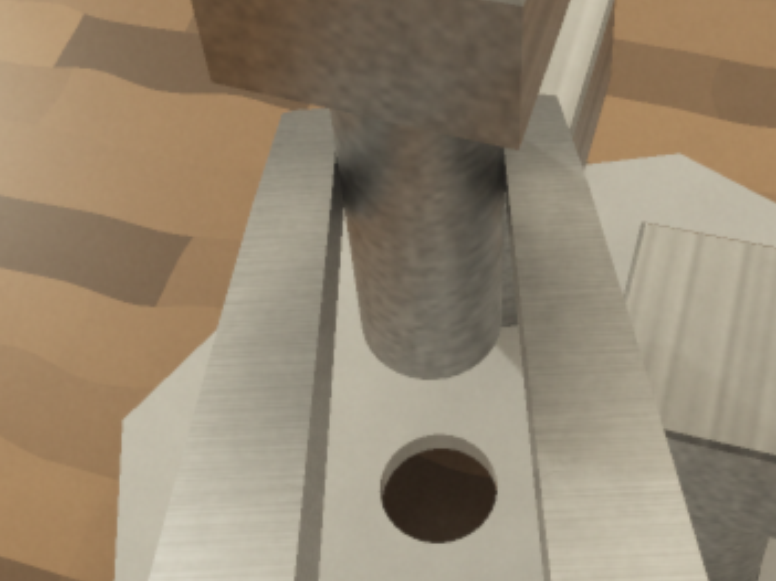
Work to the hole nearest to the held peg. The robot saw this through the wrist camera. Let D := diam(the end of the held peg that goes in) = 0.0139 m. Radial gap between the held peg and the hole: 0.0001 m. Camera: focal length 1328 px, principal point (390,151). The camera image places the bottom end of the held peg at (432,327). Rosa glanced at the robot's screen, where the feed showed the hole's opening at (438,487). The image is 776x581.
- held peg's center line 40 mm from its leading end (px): (414,60)
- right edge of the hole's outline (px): (496,480)
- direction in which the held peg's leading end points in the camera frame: [0.06, 0.62, 0.79]
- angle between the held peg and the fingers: 71.1°
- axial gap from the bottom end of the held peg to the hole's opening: 35.2 mm
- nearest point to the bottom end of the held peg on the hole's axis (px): (418,327)
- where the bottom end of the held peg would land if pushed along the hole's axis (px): (449,487)
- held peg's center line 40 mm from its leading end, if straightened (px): (400,44)

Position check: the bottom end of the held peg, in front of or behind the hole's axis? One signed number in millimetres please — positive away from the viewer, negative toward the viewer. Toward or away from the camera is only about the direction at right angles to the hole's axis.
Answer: -0.2

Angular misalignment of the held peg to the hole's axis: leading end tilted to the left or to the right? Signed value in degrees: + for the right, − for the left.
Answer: -1.3

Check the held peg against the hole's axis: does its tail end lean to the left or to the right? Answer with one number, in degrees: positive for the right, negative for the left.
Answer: 1.3

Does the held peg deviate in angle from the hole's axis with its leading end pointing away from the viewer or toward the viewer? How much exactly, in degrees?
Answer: away, 2.6°

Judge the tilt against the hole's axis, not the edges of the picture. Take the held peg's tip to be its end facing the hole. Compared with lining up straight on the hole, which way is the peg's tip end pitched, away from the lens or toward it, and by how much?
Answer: Away from the lens, 2.6°
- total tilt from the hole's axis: 2.9°
